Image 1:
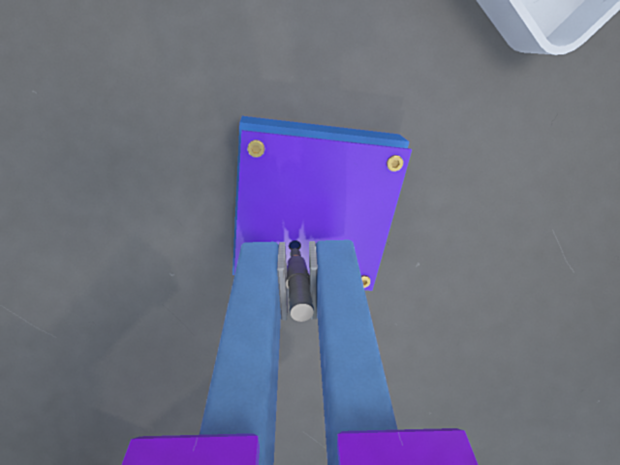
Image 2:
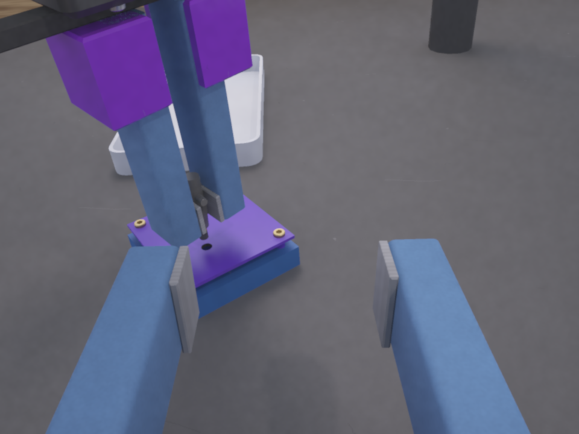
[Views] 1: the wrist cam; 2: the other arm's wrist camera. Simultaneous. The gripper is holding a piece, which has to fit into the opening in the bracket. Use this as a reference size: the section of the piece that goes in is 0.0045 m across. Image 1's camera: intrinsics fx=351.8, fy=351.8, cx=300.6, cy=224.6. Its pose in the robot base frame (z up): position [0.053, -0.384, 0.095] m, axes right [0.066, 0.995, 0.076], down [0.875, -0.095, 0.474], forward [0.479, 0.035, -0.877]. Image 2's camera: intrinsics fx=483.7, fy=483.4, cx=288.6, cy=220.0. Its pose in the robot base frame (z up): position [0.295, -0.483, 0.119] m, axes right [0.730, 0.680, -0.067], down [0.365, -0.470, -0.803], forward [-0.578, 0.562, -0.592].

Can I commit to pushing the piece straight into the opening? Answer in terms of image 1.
Yes. It's lined up and straight, so slide it straight in.
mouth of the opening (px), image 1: [294, 245]
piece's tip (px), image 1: [295, 253]
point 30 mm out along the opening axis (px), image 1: [300, 291]
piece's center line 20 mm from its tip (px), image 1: [298, 283]
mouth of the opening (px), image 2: [206, 246]
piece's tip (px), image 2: [204, 237]
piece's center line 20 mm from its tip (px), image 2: [196, 203]
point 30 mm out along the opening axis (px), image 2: [195, 196]
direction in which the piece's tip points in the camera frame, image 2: [0.07, 0.80, 0.59]
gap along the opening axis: 5.9 mm
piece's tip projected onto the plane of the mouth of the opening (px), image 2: [206, 246]
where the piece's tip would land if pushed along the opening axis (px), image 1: [294, 245]
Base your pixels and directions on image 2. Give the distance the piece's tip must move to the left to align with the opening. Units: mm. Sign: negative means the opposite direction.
-0.3
